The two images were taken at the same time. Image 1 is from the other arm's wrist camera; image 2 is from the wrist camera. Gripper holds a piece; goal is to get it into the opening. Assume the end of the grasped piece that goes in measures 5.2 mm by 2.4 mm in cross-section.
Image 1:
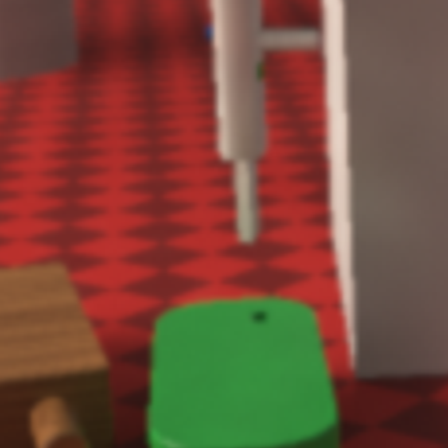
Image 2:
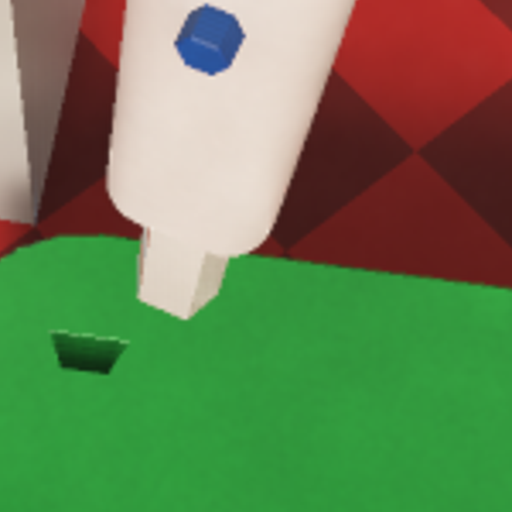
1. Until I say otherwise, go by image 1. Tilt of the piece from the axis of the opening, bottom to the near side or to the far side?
far side

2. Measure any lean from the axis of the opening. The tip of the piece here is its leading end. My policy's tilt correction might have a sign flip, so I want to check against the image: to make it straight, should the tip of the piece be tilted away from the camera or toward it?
The tip should be tilted toward the camera.

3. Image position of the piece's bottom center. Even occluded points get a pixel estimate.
(248, 237)

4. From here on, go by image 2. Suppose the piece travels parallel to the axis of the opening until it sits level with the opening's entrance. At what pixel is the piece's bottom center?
(161, 381)

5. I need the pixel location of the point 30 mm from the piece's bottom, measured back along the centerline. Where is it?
(235, 13)

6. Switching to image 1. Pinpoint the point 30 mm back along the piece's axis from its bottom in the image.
(239, 56)

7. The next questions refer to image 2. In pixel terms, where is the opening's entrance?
(86, 353)

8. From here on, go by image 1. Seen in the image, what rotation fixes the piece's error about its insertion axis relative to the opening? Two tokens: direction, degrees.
anticlockwise 16

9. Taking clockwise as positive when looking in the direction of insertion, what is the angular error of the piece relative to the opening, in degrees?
16°

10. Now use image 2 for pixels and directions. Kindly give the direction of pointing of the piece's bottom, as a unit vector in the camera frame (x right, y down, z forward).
[-0.06, 0.38, 0.92]

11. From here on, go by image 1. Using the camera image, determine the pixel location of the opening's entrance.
(259, 316)

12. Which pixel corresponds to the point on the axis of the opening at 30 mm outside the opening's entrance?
(250, 142)

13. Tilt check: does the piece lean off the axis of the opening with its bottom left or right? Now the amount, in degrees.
0 degrees

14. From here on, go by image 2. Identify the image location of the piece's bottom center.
(169, 294)

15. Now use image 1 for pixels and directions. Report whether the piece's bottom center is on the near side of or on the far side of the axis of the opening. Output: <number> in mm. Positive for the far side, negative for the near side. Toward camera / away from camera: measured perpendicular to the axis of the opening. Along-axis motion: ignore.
-6

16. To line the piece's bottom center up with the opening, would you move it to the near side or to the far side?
far side

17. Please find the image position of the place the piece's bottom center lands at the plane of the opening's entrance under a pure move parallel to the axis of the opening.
(253, 327)

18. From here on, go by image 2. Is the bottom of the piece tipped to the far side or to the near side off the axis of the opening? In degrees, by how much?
0 degrees

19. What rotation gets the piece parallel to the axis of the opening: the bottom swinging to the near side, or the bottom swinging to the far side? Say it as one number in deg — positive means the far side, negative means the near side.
0
